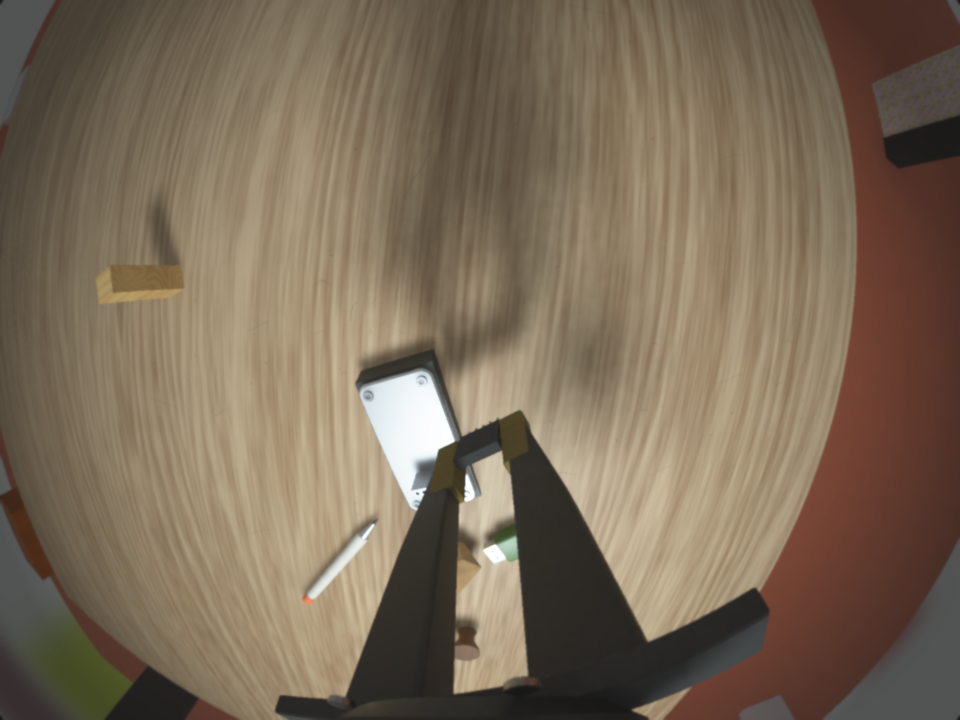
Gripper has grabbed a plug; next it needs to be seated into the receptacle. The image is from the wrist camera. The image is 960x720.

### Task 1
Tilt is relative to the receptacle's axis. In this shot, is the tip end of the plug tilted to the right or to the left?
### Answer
It's tilted to the right.
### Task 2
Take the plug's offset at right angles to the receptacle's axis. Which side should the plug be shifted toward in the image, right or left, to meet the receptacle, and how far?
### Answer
Left, 19 mm
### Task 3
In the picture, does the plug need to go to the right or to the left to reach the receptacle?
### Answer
It needs to go to the left.
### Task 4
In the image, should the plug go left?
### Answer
Yes
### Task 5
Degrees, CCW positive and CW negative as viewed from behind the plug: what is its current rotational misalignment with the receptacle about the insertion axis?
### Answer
13°
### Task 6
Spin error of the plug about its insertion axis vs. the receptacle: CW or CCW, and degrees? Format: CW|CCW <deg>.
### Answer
CCW 13
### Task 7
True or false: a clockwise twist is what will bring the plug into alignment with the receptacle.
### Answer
True
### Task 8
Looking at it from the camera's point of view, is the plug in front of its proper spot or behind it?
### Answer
front
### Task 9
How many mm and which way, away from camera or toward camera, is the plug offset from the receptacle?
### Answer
39 mm toward the camera.
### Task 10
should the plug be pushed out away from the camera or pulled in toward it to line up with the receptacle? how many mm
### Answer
pushed out away from the camera, 39 mm
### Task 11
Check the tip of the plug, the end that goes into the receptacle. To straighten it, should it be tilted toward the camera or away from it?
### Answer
Toward the camera
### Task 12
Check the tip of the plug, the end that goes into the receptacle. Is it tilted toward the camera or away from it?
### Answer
Away from it
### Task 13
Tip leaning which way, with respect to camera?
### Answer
Away from the camera.
